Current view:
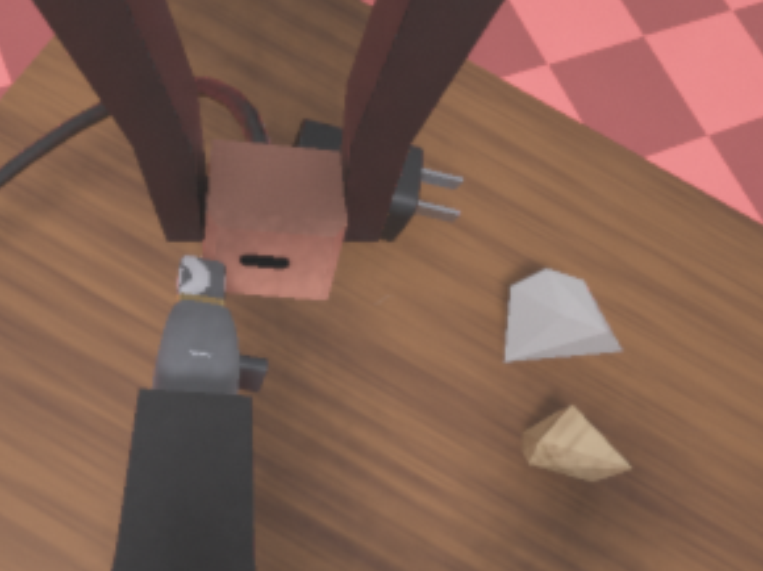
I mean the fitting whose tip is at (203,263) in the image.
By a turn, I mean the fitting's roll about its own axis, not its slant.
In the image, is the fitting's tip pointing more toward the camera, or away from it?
Away

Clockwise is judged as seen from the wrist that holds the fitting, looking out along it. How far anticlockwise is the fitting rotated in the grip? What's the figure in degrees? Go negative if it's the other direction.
-7

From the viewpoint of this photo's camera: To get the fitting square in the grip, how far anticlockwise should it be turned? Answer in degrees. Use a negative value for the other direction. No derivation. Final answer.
7

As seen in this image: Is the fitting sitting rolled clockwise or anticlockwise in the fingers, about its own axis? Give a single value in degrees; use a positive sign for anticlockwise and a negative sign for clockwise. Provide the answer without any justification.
-7
